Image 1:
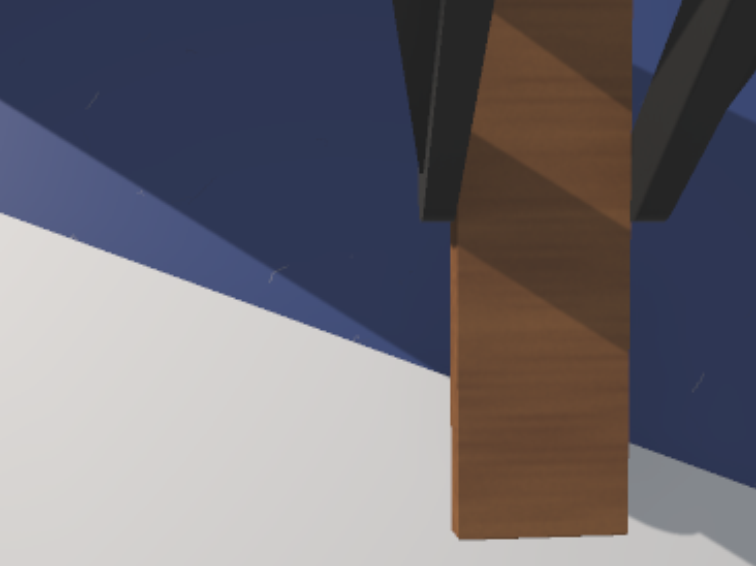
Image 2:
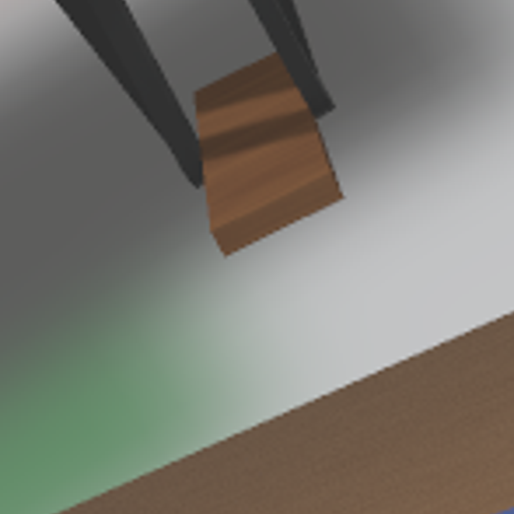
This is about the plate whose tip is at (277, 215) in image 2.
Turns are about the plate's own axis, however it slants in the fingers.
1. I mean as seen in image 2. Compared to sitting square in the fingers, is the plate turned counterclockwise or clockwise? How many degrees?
Clockwise, 4 degrees
